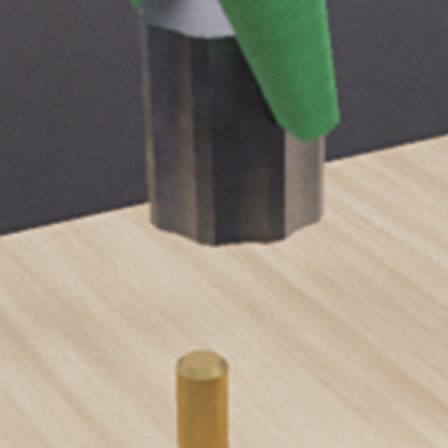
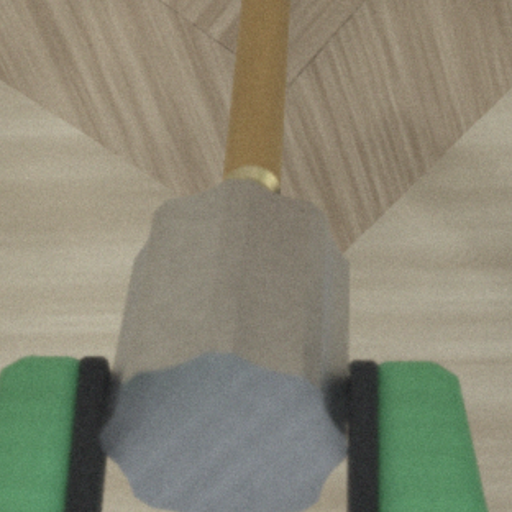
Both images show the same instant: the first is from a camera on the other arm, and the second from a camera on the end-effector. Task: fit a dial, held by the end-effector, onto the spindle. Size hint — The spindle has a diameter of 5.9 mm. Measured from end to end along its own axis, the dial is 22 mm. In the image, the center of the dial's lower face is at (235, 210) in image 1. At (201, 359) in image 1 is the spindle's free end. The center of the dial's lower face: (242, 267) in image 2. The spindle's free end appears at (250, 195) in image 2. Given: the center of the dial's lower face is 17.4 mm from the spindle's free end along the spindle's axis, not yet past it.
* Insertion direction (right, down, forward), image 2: [0.03, -0.68, 0.73]
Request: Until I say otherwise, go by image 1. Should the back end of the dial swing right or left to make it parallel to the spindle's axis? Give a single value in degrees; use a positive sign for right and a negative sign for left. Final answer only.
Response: +1
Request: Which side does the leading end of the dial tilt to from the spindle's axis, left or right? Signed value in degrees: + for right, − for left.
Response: +1
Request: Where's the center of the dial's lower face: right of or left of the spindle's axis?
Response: Right
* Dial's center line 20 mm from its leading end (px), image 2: (225, 425)
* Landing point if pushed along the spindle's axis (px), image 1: (236, 350)
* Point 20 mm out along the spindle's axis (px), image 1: (198, 195)
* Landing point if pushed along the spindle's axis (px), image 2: (251, 159)
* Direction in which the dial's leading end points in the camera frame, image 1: [-0.03, 0.89, 0.46]
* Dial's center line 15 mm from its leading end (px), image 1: (232, 76)
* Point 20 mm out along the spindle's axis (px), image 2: (240, 323)
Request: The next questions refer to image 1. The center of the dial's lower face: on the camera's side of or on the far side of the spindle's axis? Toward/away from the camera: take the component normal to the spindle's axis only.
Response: Far side
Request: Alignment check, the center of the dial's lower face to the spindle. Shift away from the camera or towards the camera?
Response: Towards
